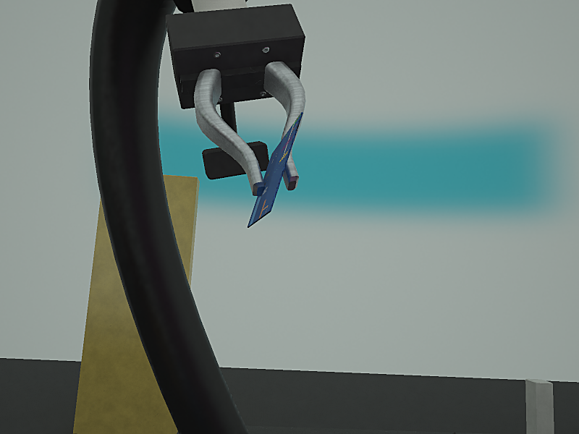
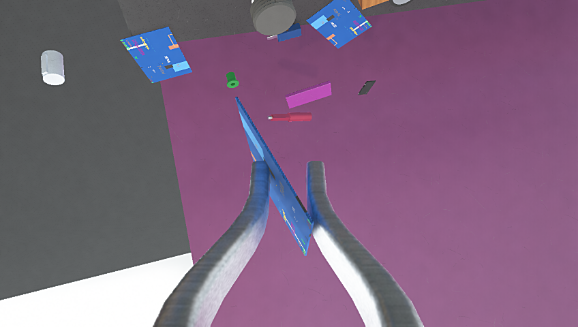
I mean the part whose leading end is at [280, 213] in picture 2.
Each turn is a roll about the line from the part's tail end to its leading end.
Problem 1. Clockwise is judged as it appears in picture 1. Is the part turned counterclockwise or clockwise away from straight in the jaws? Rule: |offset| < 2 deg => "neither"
Clockwise
